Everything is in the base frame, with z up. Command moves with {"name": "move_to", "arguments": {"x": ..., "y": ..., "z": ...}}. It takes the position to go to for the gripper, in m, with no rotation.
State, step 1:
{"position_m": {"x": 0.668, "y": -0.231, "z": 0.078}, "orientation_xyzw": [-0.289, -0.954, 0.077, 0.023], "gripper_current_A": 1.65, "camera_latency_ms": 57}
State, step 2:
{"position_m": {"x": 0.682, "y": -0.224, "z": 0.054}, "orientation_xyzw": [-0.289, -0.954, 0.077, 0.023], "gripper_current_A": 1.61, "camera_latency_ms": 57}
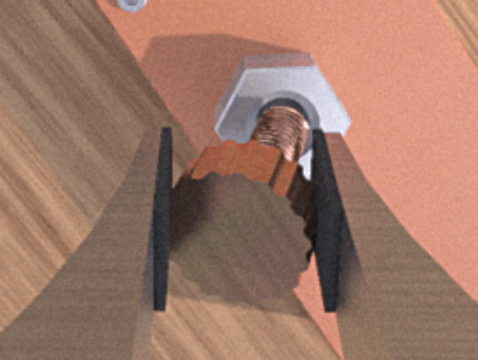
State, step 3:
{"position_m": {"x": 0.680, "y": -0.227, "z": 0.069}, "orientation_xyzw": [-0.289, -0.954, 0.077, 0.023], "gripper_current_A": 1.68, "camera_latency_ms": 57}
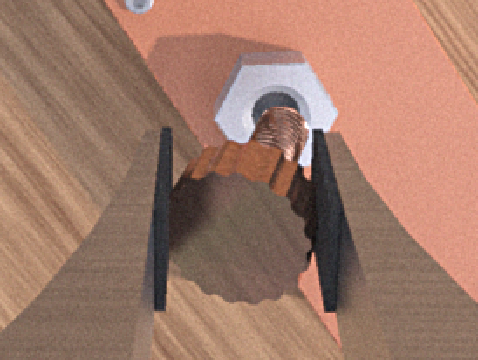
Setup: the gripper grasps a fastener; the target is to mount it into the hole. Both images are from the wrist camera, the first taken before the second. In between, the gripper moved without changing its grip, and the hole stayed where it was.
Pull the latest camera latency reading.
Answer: 57 ms

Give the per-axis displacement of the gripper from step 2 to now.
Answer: {"x": -0.002, "y": -0.003, "z": 0.015}
